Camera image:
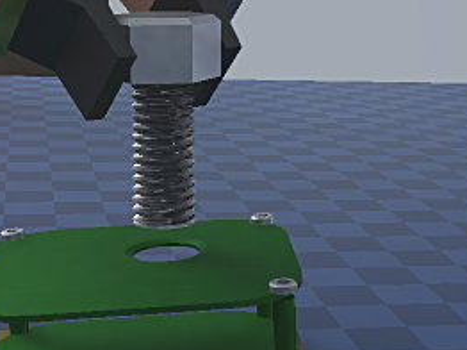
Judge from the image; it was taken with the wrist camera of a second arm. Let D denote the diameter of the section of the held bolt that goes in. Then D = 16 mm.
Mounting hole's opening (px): (166, 249)
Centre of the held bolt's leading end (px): (164, 223)
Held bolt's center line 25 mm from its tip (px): (163, 123)
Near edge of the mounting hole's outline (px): (166, 258)
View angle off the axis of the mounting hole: 74 degrees
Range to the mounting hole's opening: 28.9 cm
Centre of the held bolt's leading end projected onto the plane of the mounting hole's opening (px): (165, 249)
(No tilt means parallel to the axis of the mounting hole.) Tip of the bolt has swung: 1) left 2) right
1
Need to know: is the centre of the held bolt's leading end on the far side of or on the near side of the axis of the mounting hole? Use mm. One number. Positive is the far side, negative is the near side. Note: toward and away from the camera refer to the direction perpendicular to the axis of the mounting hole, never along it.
-0.1
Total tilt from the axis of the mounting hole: 2 degrees
